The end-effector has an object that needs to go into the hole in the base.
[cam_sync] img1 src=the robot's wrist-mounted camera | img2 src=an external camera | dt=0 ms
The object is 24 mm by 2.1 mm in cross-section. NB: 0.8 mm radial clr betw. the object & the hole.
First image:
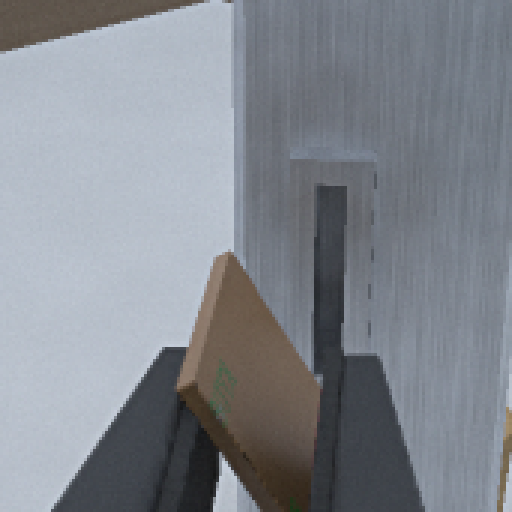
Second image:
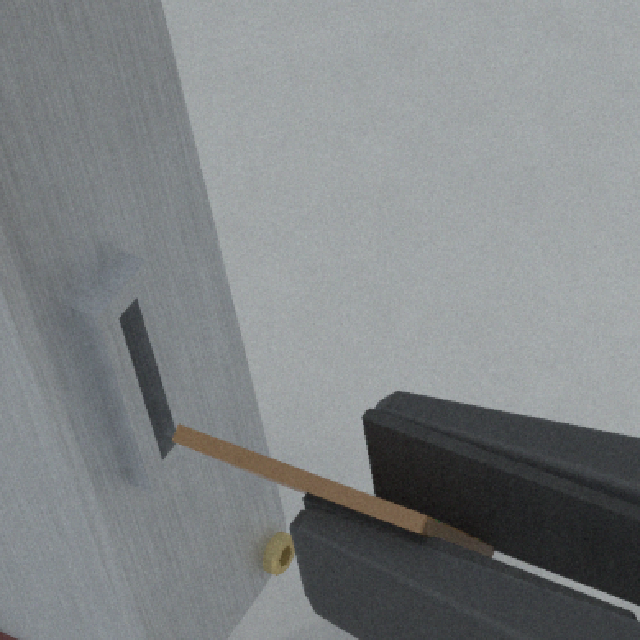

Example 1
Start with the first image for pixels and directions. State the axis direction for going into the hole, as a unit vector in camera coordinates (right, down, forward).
[0.10, -0.50, 0.86]
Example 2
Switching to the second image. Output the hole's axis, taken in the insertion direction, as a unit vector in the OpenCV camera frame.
[-0.90, -0.33, 0.28]
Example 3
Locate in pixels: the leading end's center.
[221, 451]
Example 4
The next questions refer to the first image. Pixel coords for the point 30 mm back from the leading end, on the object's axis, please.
[253, 471]
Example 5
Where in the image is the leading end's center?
[277, 336]
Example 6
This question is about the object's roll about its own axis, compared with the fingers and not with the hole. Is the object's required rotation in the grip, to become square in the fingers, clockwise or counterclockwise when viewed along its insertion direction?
Clockwise
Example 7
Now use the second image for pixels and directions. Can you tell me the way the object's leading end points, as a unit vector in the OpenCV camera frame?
[-0.90, -0.32, 0.29]
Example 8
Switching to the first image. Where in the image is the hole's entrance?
[329, 284]
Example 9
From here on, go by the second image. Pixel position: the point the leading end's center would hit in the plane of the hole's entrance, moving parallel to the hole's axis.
[126, 415]
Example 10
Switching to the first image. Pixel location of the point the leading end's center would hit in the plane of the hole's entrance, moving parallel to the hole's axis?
[286, 287]
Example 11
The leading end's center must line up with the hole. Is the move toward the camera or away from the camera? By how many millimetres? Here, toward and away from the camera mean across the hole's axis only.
Toward, 1.3 mm
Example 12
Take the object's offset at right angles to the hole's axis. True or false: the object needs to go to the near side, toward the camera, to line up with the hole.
True
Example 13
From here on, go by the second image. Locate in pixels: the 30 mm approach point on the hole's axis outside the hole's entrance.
[366, 462]
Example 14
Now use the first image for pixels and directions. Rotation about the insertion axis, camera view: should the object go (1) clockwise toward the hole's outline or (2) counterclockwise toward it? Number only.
1
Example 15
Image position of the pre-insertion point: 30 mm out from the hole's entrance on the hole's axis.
[315, 404]
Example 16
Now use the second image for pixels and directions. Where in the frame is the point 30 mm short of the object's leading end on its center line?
[445, 535]
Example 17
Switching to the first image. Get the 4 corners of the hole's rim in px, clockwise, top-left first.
[316, 184], [347, 185], [341, 376], [312, 375]
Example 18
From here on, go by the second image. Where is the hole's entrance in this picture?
[150, 381]
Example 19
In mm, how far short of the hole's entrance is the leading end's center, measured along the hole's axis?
13.3 mm
